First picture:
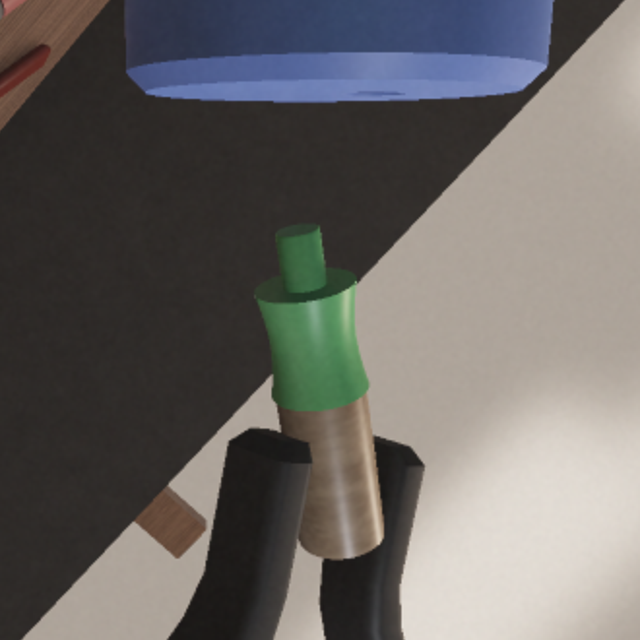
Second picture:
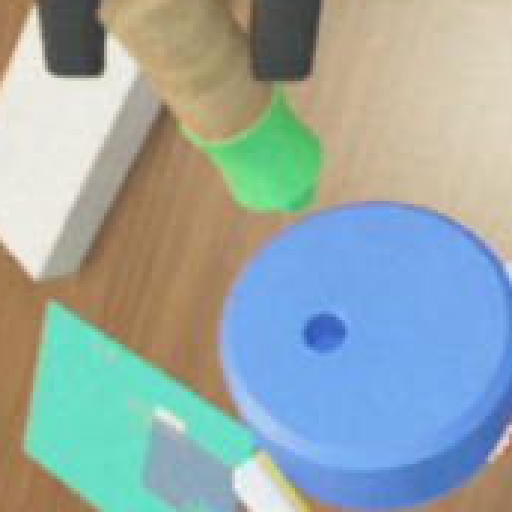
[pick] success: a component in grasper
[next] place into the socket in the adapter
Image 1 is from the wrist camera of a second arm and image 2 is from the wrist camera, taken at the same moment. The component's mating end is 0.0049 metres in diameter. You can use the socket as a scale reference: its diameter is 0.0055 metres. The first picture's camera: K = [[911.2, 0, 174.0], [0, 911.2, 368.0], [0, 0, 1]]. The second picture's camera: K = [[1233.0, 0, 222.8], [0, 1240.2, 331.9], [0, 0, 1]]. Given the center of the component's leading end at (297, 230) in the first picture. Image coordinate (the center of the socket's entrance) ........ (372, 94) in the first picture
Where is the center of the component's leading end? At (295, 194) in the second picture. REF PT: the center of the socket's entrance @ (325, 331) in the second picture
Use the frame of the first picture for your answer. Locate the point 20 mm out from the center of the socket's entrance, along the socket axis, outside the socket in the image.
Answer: (362, 301)
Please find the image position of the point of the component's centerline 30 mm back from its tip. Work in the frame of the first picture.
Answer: (331, 467)
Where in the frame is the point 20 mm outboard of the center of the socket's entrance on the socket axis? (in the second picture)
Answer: (304, 247)
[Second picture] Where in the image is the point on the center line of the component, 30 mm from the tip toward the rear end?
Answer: (182, 37)
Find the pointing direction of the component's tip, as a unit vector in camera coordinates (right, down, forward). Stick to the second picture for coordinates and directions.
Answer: [0.42, 0.43, 0.80]
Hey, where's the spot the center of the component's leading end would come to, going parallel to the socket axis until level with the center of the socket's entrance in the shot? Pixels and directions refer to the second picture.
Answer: (310, 254)
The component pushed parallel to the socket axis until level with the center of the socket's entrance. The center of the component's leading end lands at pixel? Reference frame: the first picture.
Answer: (301, 99)
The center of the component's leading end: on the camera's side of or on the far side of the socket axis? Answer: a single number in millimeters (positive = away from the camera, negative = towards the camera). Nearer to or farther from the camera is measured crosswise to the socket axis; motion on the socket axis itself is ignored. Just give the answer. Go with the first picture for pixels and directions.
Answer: 8.8
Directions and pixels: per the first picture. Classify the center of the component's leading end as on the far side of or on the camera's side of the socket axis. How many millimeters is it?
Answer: Far side, 8.8 mm
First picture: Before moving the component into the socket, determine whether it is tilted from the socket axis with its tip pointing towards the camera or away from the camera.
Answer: Towards
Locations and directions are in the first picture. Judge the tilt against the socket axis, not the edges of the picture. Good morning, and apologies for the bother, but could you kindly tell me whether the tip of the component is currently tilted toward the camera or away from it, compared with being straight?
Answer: Toward
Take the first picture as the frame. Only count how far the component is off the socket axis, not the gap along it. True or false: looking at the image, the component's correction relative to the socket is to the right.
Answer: True
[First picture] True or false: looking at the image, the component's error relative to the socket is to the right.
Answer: False
